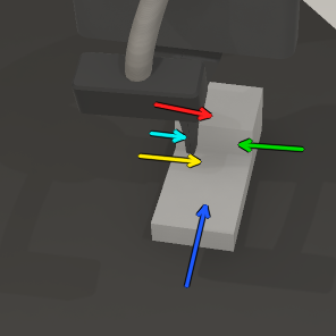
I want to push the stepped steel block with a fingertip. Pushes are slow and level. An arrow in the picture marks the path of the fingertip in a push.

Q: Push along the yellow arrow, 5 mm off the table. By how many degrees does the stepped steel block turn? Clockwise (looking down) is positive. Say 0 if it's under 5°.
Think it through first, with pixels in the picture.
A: The push goes from (140, 155) to (198, 161).
In the picture, it goes mostly right.
The center of mass is at (213, 152). Projected to the push's height, it's at (214, 163).
The push's line passes through the center of mass.
Pushing right, through the center of mass, slides it with almost no turn.
Answer: 0
